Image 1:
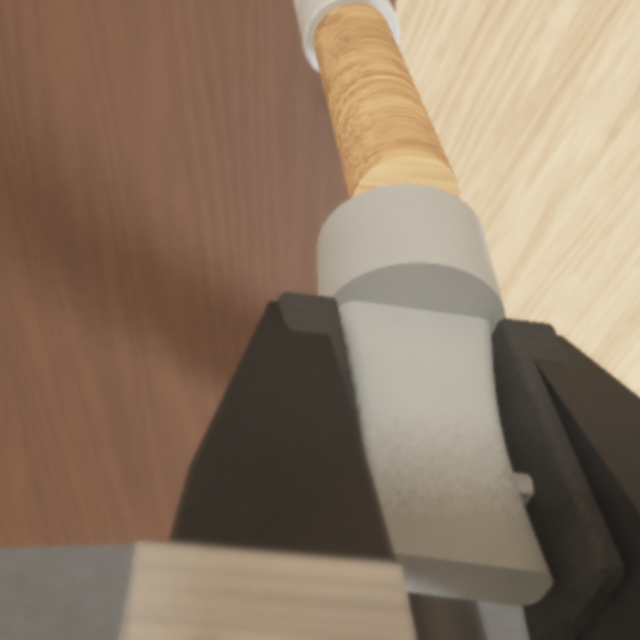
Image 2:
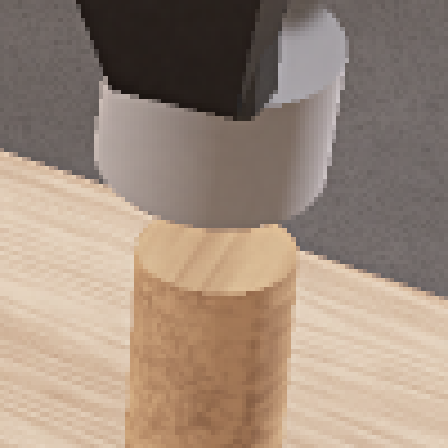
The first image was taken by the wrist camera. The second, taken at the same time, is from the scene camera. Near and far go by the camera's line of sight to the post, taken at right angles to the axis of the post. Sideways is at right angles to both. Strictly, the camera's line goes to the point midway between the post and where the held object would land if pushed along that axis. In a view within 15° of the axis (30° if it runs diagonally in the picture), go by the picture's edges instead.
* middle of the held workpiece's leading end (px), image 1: (399, 246)
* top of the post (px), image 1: (405, 200)
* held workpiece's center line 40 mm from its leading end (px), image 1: (442, 547)
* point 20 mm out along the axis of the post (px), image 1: (437, 296)
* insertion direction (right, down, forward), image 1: [0.00, -0.56, 0.83]
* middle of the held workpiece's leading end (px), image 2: (209, 161)
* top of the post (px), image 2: (217, 250)
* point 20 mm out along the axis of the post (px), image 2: (229, 63)
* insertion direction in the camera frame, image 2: [0.03, 0.84, 0.54]
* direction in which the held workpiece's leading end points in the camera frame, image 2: [-0.02, 0.78, 0.62]
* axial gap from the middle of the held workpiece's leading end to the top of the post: 11.3 mm
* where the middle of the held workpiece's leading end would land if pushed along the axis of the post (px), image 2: (202, 265)
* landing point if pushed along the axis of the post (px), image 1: (384, 196)
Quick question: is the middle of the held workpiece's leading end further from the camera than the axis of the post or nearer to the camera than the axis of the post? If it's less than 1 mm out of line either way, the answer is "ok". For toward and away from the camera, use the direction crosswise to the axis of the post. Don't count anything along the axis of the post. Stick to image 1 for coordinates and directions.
nearer
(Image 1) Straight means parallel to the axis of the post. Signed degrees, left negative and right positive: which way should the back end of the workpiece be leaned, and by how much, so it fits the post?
+5.9°
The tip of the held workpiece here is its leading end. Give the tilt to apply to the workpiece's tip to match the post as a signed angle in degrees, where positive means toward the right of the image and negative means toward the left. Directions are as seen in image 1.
-5.9°
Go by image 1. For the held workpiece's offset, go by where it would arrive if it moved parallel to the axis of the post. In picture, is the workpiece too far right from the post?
No
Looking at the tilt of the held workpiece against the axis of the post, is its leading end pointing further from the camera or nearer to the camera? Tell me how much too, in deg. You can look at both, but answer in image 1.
nearer, 2.8 degrees
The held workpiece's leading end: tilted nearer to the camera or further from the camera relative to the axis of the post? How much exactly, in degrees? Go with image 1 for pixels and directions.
nearer, 2.8 degrees
